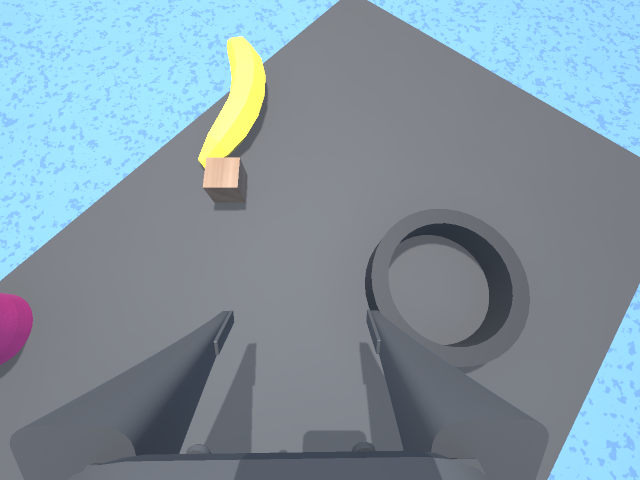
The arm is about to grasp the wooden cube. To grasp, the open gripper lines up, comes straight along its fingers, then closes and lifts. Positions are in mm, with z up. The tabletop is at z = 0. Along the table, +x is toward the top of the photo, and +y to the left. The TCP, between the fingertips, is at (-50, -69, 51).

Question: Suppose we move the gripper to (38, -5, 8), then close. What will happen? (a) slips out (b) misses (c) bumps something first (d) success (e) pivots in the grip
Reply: d

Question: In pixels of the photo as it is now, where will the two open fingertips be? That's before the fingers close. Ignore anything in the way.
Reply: (173, 193) and (262, 193)
